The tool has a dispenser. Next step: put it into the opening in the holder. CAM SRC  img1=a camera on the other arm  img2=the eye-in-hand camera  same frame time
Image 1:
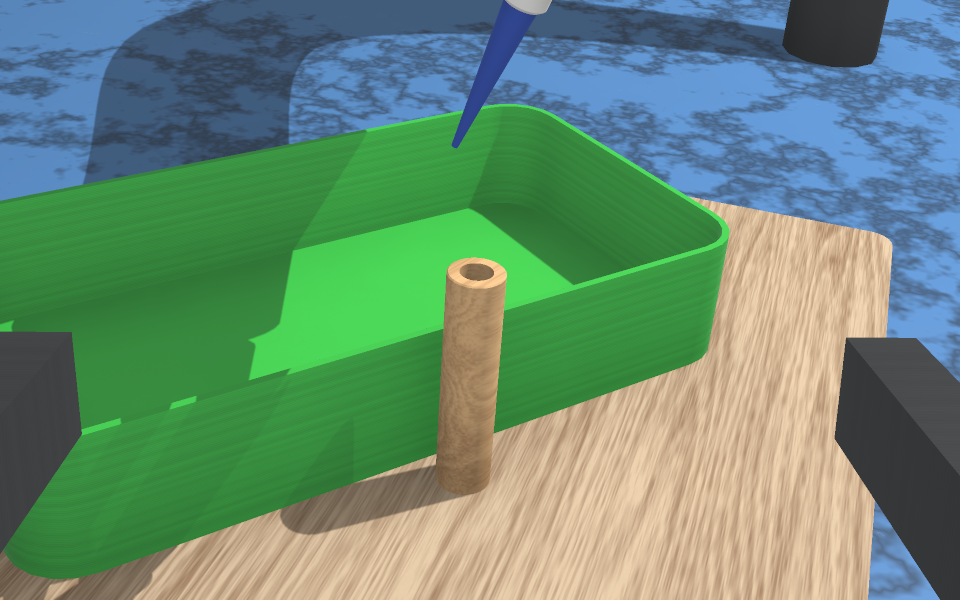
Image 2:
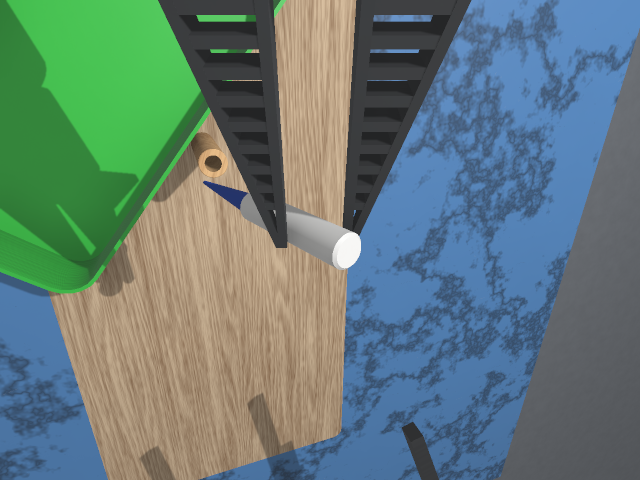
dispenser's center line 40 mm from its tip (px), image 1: (515, 15)
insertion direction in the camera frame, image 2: [-0.34, -0.37, 0.86]
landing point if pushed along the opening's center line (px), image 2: (199, 166)
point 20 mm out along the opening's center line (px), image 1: (481, 207)
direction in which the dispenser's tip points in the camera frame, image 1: [-0.38, 0.72, 0.58]
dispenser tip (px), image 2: (204, 182)
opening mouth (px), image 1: (476, 271)
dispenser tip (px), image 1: (454, 146)
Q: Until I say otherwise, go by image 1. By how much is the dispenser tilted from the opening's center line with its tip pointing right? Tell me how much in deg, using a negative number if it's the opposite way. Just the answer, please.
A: -19
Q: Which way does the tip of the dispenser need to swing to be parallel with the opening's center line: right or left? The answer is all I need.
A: right
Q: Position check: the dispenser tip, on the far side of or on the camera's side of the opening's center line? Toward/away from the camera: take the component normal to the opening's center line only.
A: far side
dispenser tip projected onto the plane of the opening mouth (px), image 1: (447, 267)
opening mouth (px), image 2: (213, 163)
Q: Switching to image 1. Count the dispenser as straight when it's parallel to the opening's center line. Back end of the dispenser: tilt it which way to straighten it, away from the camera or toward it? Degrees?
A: Away from the camera, 7°
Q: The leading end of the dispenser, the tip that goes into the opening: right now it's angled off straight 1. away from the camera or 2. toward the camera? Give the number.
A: 1
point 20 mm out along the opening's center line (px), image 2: (217, 171)
